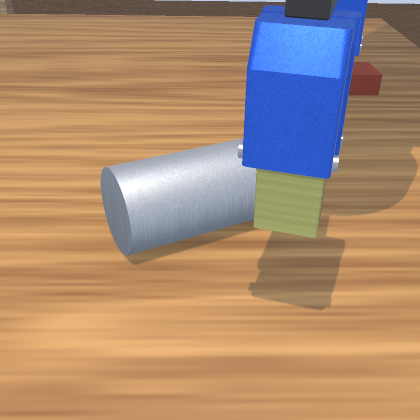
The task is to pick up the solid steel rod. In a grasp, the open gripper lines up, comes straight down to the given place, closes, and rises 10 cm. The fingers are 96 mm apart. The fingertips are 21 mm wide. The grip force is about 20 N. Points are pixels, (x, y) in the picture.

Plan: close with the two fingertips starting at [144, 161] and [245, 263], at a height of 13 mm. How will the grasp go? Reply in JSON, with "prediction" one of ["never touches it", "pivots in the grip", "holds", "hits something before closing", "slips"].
{"prediction": "holds"}
